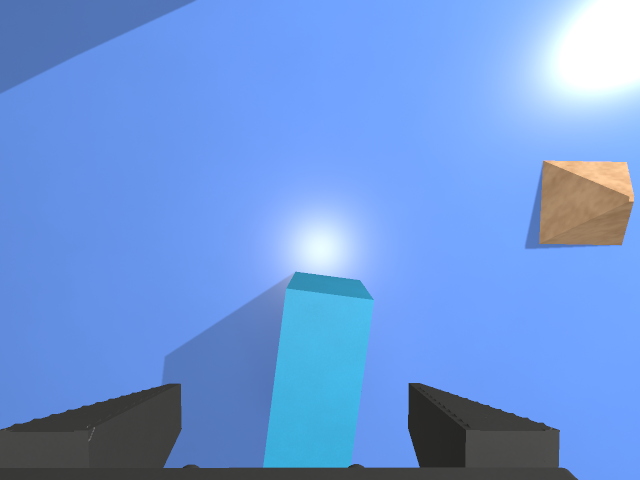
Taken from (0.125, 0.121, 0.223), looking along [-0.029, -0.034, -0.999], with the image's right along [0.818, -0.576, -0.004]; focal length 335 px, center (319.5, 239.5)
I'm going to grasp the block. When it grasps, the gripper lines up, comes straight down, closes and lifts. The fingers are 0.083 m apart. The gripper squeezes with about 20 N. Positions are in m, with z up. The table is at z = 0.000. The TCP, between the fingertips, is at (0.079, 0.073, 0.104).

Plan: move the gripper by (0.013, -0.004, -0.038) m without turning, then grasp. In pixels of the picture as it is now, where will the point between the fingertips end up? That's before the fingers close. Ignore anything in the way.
(328, 354)

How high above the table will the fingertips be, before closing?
0.066 m

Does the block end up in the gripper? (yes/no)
no

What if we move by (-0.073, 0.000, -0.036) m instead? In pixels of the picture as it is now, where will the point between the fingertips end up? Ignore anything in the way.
(177, 450)

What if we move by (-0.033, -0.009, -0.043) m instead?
(257, 411)
